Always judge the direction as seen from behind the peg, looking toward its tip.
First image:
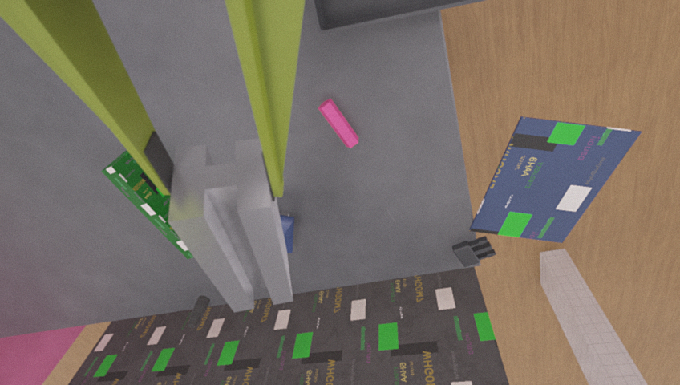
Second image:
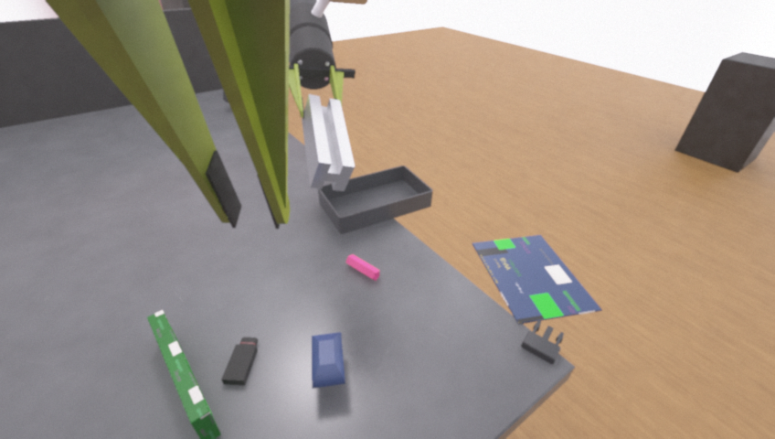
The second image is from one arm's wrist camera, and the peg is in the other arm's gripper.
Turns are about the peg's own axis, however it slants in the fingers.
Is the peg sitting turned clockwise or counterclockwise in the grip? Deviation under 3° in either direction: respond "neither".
counterclockwise
